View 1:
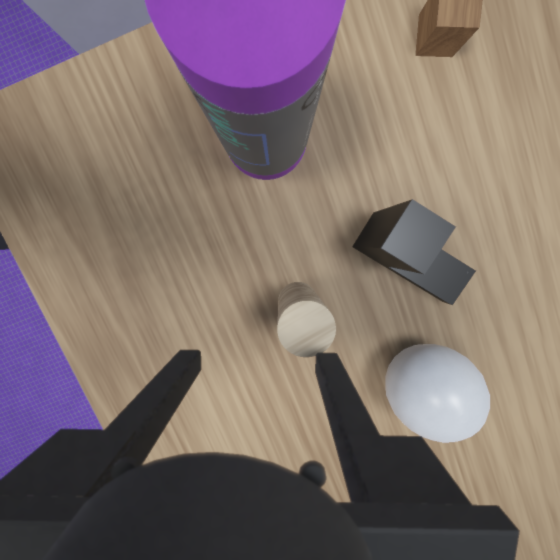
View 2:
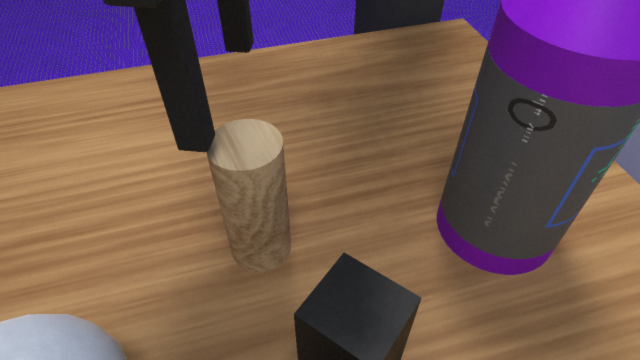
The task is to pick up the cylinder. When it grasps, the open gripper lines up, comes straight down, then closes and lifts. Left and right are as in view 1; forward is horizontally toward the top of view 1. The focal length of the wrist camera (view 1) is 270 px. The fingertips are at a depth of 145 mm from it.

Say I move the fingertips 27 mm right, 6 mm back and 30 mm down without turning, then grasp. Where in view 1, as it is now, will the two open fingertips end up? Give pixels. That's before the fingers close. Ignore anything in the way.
[256, 350] and [350, 352]

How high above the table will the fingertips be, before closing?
55 mm

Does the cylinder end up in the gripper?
No
